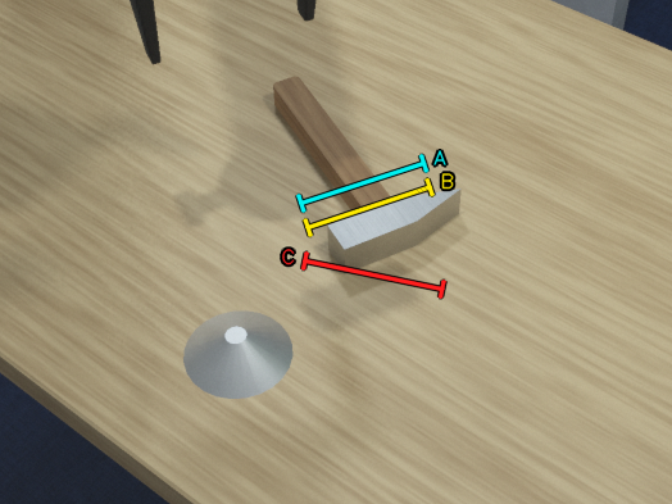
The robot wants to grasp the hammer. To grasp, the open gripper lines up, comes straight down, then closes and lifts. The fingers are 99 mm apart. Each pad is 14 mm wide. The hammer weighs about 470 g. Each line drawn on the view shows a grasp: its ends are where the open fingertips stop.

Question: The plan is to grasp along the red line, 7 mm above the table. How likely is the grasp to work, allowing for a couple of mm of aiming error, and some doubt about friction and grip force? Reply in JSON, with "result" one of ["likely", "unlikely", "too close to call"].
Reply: {"result": "unlikely"}
